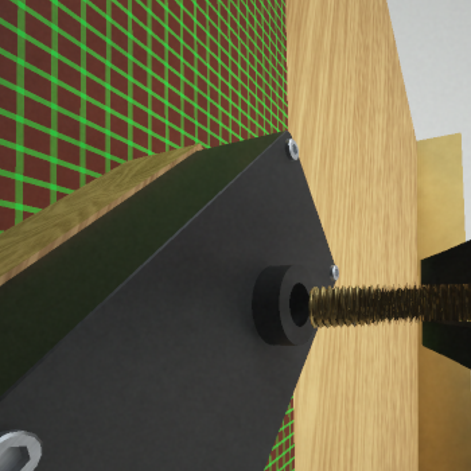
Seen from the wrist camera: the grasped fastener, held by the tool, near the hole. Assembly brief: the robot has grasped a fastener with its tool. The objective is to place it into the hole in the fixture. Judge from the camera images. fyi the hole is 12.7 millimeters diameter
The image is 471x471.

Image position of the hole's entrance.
(300, 304)

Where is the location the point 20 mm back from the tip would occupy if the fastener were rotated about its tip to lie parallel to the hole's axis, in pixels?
(382, 305)

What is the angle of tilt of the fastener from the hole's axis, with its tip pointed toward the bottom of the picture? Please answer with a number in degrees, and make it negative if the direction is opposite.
+1

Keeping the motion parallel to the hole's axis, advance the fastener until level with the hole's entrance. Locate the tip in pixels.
(300, 307)

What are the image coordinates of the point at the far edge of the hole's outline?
(309, 304)

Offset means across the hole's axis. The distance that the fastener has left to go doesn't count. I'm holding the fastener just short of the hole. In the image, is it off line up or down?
down

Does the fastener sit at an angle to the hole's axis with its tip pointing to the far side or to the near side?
Near side

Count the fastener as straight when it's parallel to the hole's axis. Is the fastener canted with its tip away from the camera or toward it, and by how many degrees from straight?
Tip toward the camera, 11°

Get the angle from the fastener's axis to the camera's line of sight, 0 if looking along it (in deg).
76 deg

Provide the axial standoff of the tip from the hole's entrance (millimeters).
4 mm

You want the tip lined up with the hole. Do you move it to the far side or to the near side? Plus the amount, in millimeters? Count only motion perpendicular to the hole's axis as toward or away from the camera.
0 mm

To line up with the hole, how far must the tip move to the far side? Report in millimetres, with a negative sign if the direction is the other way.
0
